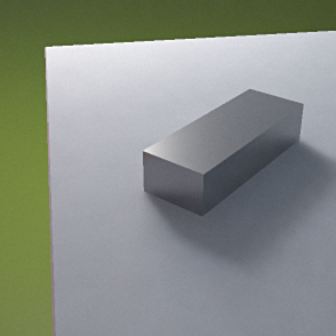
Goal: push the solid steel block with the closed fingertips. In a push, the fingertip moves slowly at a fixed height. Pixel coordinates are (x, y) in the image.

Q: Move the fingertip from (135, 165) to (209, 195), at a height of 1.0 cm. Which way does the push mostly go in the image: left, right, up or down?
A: right

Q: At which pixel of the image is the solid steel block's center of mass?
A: (229, 144)

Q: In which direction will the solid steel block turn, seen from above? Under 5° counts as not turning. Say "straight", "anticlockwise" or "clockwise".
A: anticlockwise
